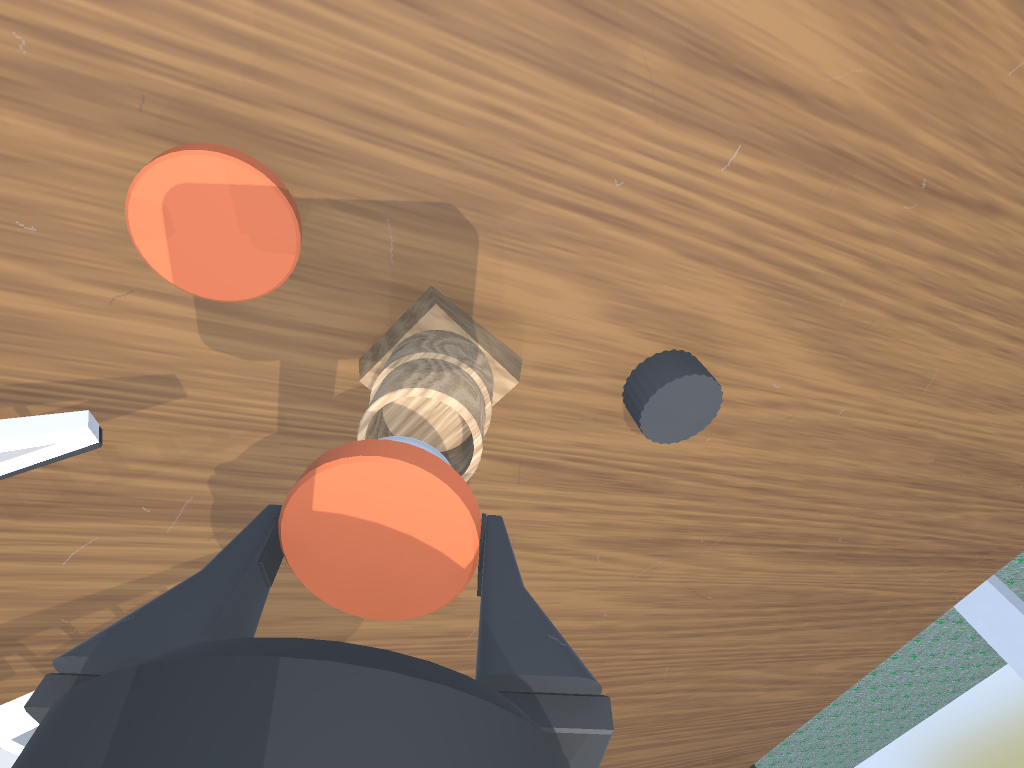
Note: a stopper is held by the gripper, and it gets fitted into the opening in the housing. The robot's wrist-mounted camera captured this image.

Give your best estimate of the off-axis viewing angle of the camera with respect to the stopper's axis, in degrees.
35.2°
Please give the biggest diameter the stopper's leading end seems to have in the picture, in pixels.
111 px
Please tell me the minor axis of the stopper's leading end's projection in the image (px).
92 px
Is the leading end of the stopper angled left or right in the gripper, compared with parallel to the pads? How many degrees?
right, 2.0°
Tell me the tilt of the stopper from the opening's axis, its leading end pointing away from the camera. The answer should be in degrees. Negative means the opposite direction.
0.2
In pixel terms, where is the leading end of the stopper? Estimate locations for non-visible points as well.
(402, 485)
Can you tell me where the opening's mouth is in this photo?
(419, 445)
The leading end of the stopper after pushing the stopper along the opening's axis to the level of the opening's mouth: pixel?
(415, 444)
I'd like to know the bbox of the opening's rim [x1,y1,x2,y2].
[365, 396, 473, 490]
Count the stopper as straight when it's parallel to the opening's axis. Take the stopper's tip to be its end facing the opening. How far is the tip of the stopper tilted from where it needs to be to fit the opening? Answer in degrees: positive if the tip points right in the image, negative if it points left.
+2.3°
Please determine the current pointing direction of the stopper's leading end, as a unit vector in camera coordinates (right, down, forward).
[0.03, -0.38, 0.93]
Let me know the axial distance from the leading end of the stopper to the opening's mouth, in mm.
21.9 mm
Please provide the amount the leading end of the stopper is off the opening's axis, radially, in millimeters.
1.3 mm
